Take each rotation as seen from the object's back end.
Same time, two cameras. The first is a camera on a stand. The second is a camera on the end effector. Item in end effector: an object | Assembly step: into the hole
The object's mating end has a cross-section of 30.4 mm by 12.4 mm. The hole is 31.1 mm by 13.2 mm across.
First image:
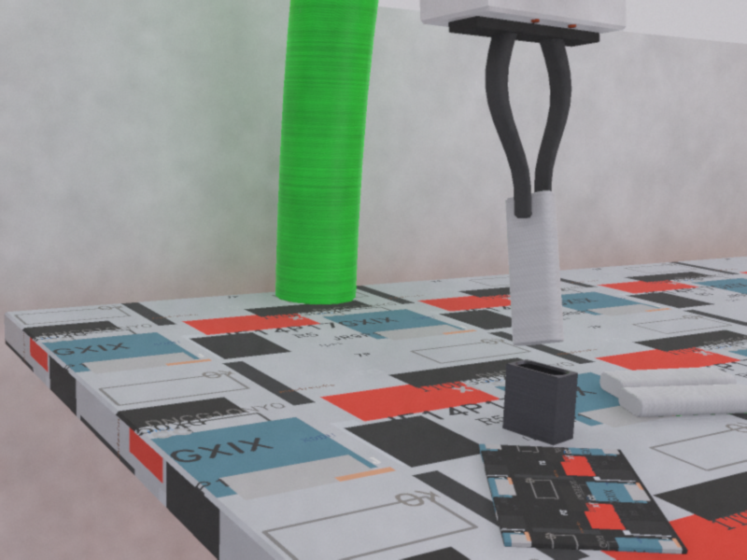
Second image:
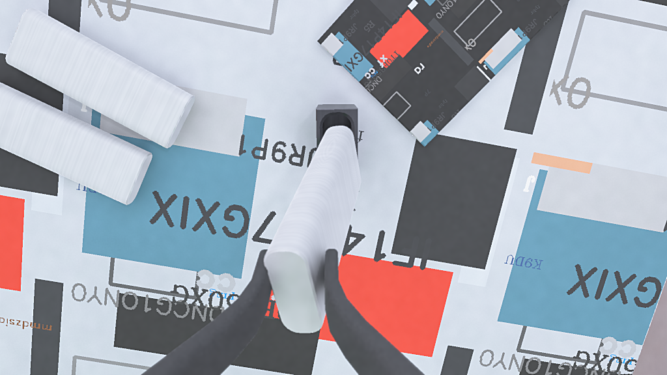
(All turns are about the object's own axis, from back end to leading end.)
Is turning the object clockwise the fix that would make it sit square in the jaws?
yes
